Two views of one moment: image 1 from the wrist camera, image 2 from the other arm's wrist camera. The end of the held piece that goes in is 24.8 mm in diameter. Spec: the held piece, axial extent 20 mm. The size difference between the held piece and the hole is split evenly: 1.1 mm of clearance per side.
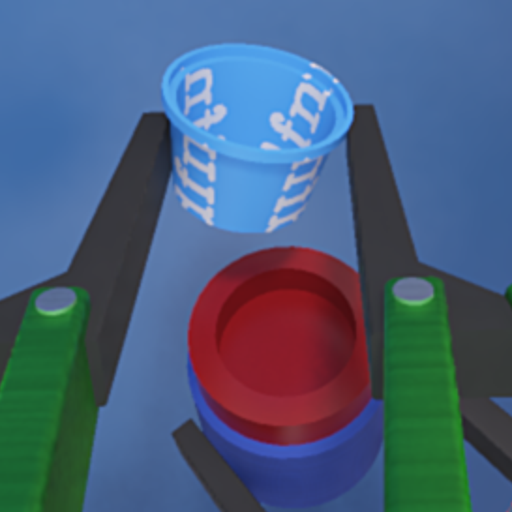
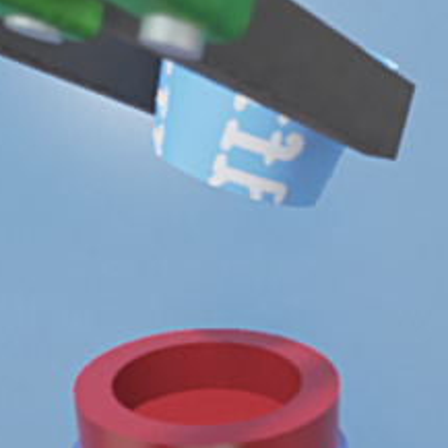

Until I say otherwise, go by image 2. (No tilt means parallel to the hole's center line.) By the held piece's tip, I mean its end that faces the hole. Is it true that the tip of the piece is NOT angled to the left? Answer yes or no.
no
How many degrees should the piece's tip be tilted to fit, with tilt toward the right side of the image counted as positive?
19°
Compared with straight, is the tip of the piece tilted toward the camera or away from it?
The tip is tilted 2° toward the camera.
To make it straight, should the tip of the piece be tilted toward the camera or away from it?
The tip should be tilted 2° away from the camera.
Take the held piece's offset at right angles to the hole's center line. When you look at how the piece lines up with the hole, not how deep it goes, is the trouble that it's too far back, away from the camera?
Yes
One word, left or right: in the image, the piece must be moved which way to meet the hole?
left
